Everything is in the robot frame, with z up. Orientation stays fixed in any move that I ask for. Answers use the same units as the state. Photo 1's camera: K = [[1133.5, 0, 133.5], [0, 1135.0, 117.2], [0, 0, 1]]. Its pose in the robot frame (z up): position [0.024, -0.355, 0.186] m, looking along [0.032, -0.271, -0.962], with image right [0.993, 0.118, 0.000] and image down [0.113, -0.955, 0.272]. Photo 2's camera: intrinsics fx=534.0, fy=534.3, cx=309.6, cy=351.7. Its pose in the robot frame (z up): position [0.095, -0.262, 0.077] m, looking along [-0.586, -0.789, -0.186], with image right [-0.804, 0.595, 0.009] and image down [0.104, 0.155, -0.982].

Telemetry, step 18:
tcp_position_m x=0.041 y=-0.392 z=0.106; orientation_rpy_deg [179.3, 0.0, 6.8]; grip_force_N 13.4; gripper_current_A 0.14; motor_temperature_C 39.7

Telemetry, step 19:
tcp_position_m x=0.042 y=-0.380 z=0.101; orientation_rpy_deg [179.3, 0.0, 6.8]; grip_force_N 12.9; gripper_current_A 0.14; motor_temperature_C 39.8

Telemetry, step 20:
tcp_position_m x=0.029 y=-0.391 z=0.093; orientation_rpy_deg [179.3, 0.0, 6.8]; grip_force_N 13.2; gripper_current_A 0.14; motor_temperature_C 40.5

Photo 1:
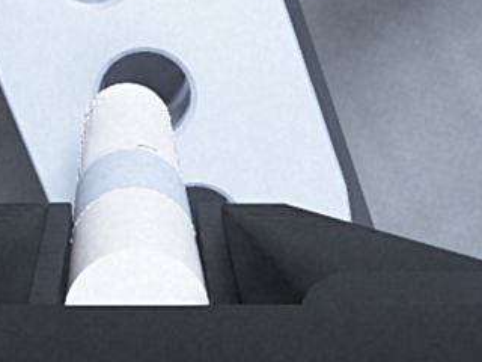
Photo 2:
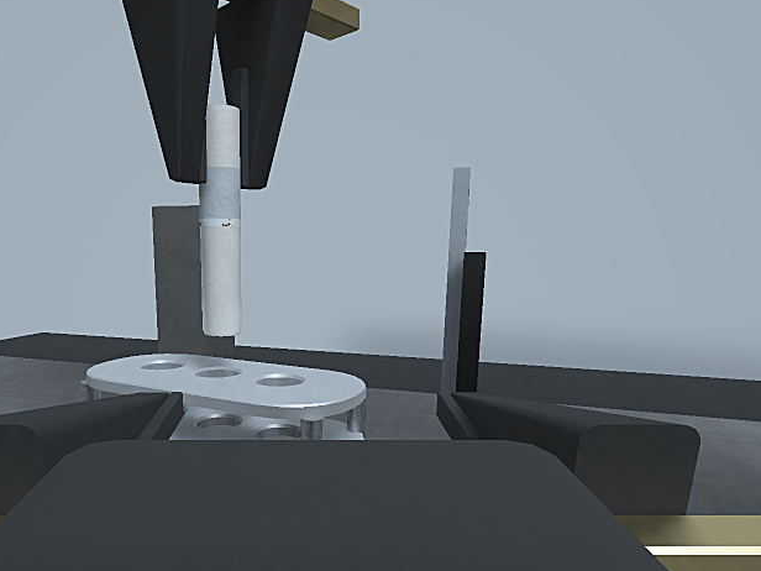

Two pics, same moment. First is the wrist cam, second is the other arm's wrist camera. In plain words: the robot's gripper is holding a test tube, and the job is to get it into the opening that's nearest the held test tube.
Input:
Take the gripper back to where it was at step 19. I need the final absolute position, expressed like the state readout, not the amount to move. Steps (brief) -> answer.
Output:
Now at x=0.029 y=-0.391 z=0.093
Move by x=0.013 y=0.011 z=0.008
x: 0.029 + 0.013 = 0.042
y: -0.391 + 0.011 = -0.380
z: 0.093 + 0.008 = 0.101
Answer: x=0.042 y=-0.380 z=0.101
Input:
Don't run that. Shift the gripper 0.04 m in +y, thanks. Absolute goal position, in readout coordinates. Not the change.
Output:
x=0.029 y=-0.351 z=0.093
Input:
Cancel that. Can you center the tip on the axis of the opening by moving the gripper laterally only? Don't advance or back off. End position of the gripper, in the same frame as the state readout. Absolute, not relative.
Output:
x=0.031 y=-0.390 z=0.093
